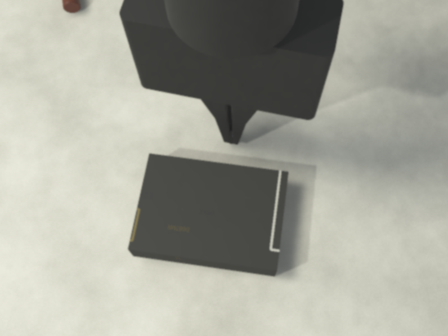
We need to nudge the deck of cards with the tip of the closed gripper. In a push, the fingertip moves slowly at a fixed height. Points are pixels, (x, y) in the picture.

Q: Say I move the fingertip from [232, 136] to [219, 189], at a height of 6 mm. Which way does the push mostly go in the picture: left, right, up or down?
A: down

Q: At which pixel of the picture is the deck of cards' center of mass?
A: [210, 213]

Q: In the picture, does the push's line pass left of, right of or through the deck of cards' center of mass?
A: Through it

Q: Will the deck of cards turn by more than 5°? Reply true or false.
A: false
